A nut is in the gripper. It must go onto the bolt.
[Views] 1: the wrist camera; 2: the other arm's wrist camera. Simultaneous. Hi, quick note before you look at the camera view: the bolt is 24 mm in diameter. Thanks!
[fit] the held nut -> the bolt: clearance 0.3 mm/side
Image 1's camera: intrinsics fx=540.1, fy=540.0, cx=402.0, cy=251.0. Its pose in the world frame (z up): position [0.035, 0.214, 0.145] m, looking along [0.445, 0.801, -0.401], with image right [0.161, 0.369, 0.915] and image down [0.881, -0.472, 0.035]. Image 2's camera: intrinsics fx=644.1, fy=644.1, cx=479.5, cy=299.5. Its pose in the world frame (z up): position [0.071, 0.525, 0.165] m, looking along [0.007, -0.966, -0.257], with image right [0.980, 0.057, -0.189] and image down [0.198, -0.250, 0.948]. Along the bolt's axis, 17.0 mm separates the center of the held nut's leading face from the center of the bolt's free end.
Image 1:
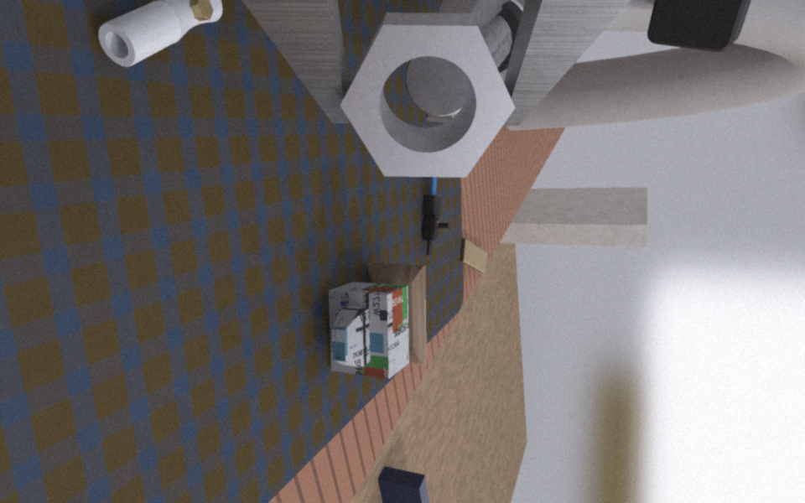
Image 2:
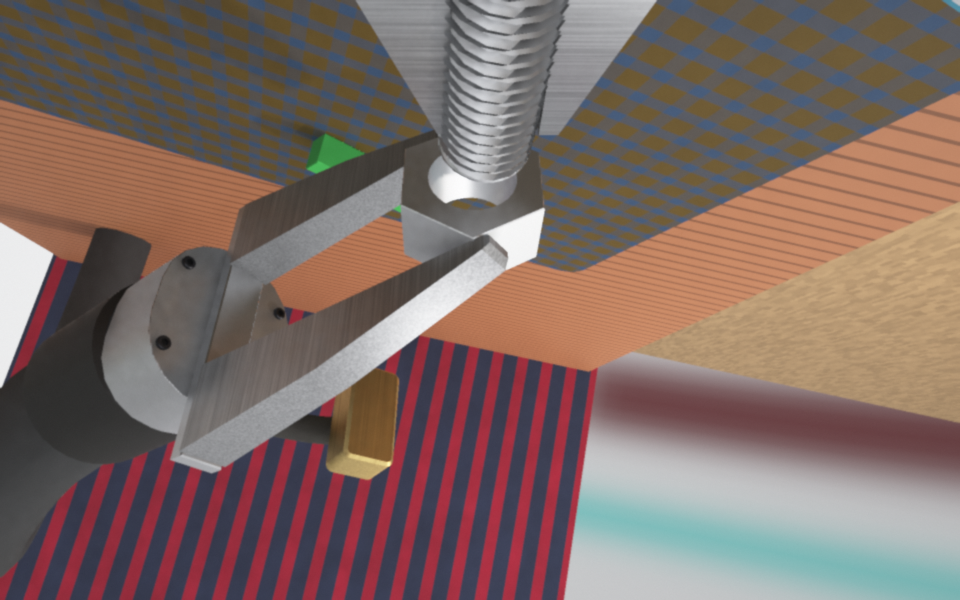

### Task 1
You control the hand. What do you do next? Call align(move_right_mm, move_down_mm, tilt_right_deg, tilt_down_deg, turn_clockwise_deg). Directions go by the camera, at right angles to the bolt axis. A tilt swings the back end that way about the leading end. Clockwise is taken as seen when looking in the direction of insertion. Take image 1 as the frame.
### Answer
align(-0.1, 2.0, -16, -2, 0)
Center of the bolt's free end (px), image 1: (439, 80)
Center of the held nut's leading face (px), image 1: (425, 85)
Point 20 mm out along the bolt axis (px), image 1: (422, 95)
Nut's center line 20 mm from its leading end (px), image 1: (427, 106)
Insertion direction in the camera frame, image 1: [0.30, -0.47, 0.83]
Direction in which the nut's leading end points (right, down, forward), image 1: [0.02, -0.52, 0.85]
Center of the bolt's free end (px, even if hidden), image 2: (484, 143)
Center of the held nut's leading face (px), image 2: (472, 177)
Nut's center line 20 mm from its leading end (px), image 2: (470, 226)
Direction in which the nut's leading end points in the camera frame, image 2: [0.04, -0.58, -0.81]
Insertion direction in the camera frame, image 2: [0.07, -0.32, -0.94]
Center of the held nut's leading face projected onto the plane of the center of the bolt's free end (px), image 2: (476, 143)
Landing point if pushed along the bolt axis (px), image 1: (440, 73)

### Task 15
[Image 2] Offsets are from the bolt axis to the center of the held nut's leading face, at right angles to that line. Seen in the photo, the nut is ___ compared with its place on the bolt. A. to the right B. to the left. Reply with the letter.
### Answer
B

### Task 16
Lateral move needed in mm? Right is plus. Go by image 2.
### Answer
2.0 mm
